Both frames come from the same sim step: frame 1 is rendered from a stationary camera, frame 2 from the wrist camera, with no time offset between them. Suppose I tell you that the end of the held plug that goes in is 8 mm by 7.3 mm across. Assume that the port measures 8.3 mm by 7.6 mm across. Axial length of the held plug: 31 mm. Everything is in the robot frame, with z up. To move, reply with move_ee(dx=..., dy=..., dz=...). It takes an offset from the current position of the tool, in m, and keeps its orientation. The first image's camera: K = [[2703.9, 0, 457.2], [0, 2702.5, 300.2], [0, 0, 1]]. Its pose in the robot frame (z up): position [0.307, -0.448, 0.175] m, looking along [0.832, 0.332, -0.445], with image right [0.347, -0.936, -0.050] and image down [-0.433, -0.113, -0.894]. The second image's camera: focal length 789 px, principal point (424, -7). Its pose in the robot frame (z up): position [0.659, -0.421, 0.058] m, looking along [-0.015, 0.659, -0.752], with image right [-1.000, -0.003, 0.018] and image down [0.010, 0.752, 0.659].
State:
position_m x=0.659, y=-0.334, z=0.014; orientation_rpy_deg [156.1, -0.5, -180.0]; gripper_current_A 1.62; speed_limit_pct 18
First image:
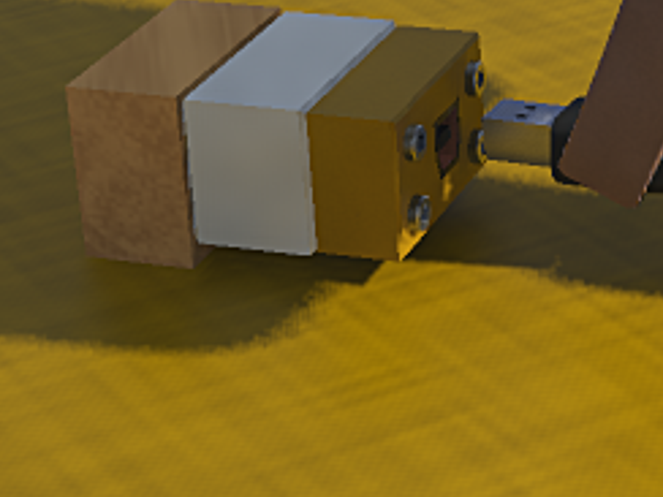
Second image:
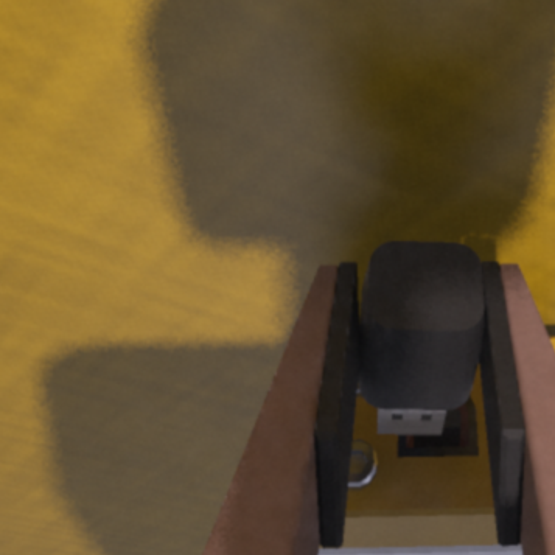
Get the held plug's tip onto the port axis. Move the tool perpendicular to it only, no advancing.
move_ee(dx=-0.004, dy=0.000, dz=-0.001)
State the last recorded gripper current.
1.62 A
